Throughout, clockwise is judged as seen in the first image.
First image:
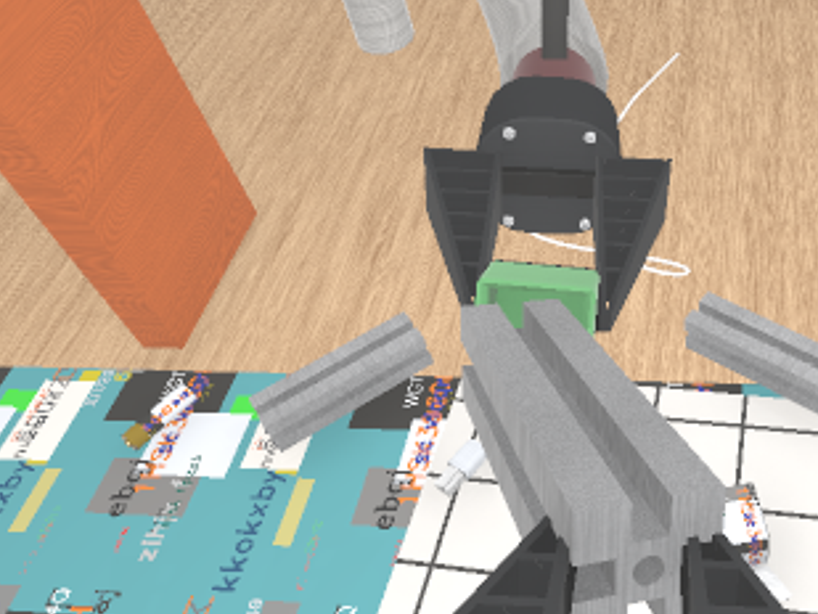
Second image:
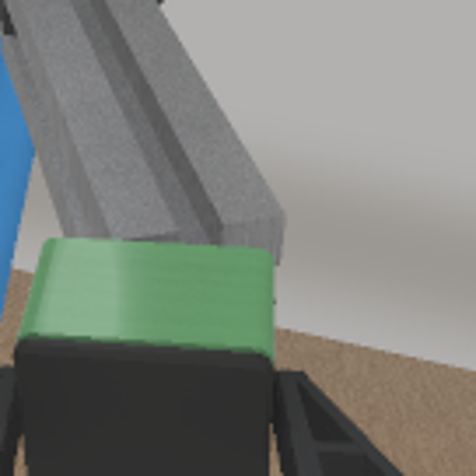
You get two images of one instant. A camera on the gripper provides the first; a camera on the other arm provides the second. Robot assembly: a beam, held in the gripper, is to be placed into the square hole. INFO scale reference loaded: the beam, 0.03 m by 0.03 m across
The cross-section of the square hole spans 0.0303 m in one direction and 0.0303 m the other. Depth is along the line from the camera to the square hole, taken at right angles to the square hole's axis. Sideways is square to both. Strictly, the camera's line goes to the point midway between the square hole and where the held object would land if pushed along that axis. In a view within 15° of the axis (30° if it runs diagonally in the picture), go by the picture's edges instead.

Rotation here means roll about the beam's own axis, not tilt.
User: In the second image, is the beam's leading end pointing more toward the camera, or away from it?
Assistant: toward
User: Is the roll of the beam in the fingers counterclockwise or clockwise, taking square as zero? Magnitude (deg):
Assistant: 0°
